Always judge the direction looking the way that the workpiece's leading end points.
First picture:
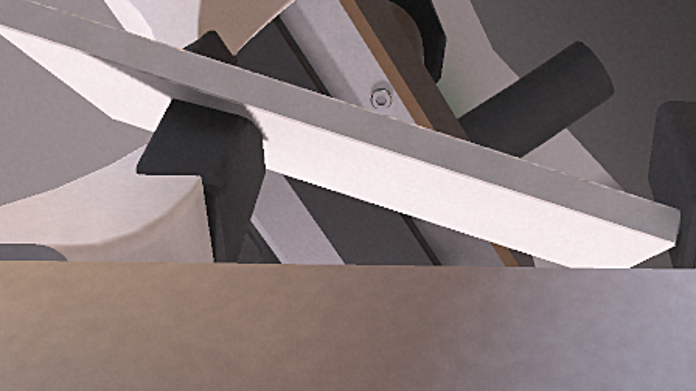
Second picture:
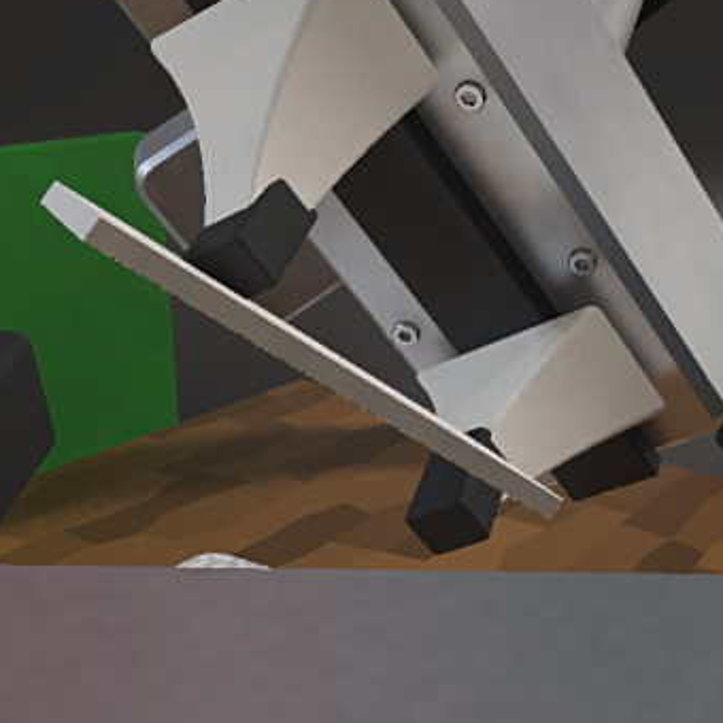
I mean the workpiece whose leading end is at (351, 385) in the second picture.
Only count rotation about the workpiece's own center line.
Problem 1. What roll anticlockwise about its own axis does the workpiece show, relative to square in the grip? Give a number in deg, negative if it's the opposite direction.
-17.2
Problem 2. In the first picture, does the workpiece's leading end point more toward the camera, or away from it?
away
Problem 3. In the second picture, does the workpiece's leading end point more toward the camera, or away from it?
toward
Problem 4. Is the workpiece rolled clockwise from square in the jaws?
yes
